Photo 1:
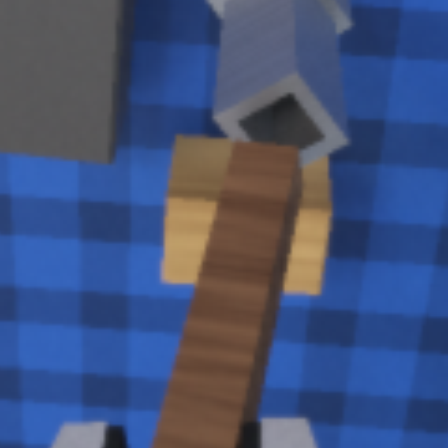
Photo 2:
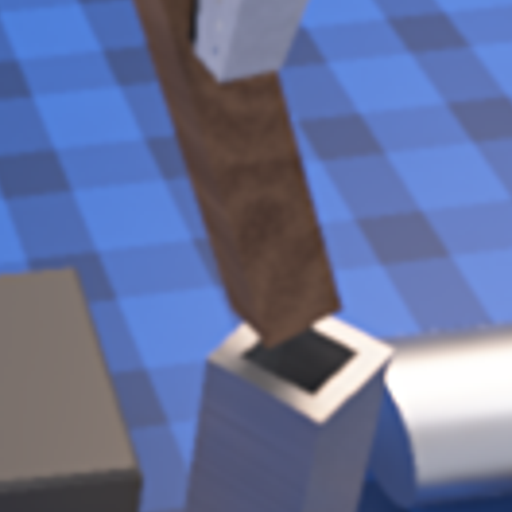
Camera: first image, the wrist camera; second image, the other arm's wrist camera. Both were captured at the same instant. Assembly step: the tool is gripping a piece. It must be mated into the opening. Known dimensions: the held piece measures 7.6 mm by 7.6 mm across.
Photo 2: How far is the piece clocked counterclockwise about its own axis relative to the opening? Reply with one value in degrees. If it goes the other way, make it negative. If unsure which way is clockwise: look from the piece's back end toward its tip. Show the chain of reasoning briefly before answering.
Across its tip, its midline runs from (248, 328) to (323, 290)
Matched to the opening, that would run from (262, 335) to (308, 283)
So it's rolled about 29° clockwise
So: -29

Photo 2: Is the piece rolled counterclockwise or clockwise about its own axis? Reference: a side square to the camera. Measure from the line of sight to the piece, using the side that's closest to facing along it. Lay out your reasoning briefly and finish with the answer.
Across its tip, its midline runs from (248, 328) to (323, 290)
Square to the camera, that would run from (244, 321) to (327, 297)
So it's rolled about 18° counterclockwise
So: Counterclockwise

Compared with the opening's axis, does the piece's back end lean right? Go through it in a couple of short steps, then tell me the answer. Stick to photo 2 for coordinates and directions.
Tip at (285, 309)
20 mm back along its center line: (231, 125)
If it were straight, that would be at (318, 128)
The difference has a component of 86.7 px left
At about 12.15 px/mm, that's 86.7 / 12.15 = 7.1 mm
Its back end leans asin(7.1 / 20) = 21° that way, so its tip points right
So: No

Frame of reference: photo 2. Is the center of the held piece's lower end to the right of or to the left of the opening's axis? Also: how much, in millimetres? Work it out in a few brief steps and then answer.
Tip at (285, 309), opening at (300, 354)
Gap along the axis ≈ 4.6 mm
Pushed straight in, it lands at (279, 346)
Its miss has a component of 22.1 px left
Scale that way ≈ 11.19 px/mm
Offset = 22.1 / 11.19 = 2.0 mm
So: 2.0 mm left

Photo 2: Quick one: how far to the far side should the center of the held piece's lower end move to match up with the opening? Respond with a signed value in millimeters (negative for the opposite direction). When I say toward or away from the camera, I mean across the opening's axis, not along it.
-0.5
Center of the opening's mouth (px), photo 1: (281, 130)
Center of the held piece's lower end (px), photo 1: (269, 162)
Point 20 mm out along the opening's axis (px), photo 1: (283, 246)
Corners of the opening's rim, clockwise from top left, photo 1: (236, 121), (291, 92), (326, 138), (272, 166)
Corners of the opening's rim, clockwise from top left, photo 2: (238, 356), (287, 312), (361, 352), (313, 397)
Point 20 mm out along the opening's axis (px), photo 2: (333, 179)
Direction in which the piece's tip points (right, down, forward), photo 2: [0.35, 0.78, 0.52]
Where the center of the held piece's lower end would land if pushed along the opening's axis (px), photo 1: (269, 139)
